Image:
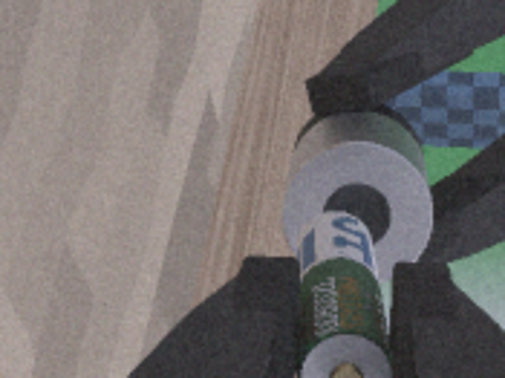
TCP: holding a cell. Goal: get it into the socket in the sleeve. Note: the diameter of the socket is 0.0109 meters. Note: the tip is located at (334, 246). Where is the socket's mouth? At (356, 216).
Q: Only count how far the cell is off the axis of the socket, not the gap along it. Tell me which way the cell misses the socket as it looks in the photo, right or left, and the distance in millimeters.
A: Left, 3.1 millimeters

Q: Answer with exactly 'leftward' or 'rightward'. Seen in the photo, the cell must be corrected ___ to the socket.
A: rightward

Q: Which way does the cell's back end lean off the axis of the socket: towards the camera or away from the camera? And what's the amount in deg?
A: Towards, 1°

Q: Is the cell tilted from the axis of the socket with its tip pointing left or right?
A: Left

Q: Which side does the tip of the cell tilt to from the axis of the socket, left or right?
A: Left

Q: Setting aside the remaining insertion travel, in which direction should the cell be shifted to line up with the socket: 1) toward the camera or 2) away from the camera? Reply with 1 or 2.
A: 2

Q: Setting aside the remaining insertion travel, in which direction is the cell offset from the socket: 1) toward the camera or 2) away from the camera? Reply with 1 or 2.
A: 1

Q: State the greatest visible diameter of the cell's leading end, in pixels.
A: 72 px

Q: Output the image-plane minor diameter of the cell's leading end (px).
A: 69 px

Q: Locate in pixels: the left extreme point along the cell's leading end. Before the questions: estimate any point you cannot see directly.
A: (298, 245)

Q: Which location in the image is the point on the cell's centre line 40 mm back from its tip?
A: (344, 362)

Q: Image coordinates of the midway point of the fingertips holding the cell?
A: (344, 312)

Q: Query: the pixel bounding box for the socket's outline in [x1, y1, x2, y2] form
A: [322, 183, 391, 248]

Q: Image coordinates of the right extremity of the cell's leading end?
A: (370, 247)

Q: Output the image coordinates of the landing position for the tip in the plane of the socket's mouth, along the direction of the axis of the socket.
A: (337, 196)

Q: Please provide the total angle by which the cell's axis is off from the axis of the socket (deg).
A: 3°
